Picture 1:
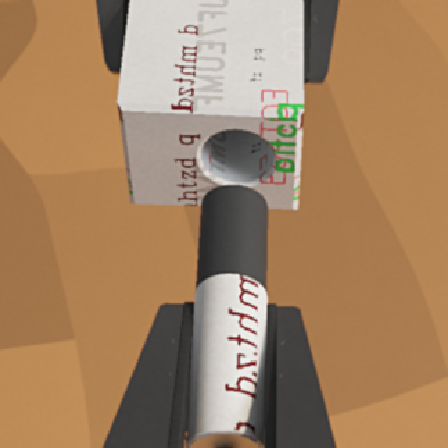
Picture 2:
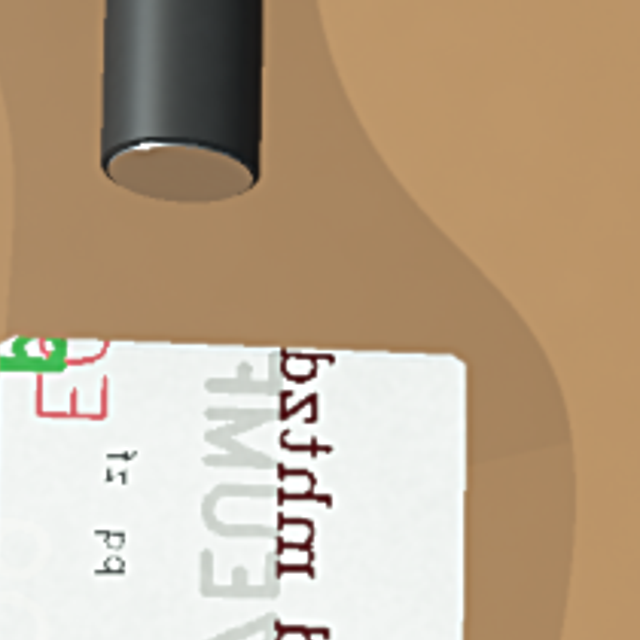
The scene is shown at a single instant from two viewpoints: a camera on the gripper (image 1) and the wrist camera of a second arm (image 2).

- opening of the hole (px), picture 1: [237, 159]
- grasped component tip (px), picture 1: [234, 206]
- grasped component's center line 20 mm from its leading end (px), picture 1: [230, 308]
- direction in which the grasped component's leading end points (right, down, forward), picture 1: [-0.03, -0.84, 0.54]
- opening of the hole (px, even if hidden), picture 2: [177, 388]
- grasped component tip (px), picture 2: [180, 175]
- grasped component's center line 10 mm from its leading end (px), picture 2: [184, 30]
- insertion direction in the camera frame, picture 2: [-0.01, 1.00, -0.10]
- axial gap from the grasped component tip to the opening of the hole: 13.5 mm
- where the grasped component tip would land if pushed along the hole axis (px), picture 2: [175, 373]
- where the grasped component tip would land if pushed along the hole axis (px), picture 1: [237, 144]
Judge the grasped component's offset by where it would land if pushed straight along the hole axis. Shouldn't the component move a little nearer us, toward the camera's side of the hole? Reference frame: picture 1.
No
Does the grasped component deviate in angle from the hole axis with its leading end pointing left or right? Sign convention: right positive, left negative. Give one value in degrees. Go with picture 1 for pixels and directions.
0
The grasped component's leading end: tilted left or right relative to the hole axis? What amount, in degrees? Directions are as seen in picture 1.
0°
